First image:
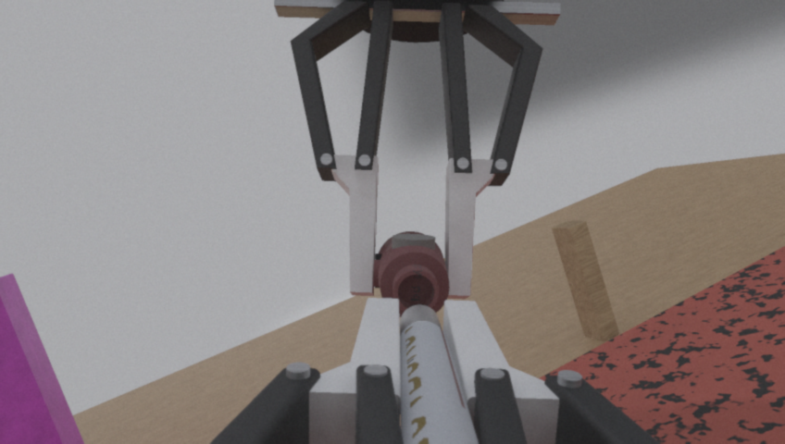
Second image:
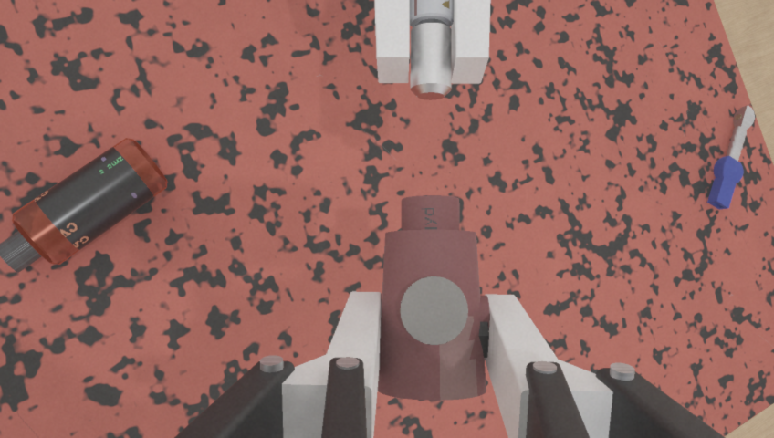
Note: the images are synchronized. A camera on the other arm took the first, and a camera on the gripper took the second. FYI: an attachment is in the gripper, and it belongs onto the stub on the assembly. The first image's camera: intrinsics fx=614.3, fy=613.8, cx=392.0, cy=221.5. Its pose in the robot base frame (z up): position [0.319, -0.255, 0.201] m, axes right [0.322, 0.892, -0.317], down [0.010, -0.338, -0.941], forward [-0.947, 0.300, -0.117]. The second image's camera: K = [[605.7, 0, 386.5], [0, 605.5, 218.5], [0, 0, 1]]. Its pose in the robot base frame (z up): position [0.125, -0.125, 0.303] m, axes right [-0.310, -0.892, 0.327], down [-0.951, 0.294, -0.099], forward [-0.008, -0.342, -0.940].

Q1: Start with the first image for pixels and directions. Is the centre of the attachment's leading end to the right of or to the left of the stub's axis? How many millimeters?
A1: 0.6 mm right
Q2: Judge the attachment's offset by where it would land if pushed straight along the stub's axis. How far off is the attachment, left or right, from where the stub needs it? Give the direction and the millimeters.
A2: 0.6 mm right
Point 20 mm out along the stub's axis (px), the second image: (430, 166)
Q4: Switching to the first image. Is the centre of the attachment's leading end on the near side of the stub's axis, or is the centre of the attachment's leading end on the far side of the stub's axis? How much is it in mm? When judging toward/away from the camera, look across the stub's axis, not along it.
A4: 2.2 mm to the near side
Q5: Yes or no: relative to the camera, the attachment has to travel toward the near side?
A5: No
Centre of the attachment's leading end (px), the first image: (416, 292)
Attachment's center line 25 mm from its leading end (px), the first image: (412, 277)
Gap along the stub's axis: 29.4 mm
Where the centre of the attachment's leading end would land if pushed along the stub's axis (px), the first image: (420, 315)
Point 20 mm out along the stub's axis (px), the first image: (416, 305)
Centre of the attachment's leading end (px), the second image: (430, 199)
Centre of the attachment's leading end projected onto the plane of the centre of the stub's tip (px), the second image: (430, 93)
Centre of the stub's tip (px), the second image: (430, 96)
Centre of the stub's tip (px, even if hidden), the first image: (419, 322)
